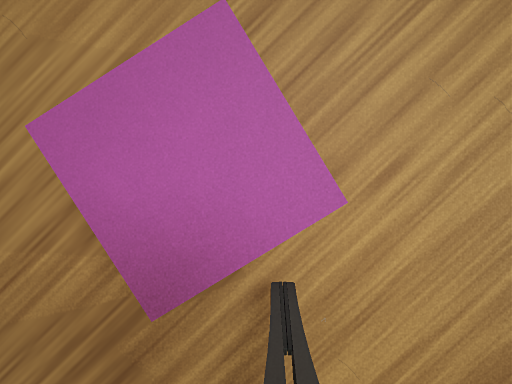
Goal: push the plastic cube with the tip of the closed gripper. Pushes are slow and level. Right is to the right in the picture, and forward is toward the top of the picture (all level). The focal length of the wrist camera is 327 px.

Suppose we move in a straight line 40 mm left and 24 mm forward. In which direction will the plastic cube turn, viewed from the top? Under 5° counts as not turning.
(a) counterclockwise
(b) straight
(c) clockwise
c

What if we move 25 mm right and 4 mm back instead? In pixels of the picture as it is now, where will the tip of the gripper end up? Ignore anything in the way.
(344, 294)

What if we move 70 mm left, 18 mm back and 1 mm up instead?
(109, 327)
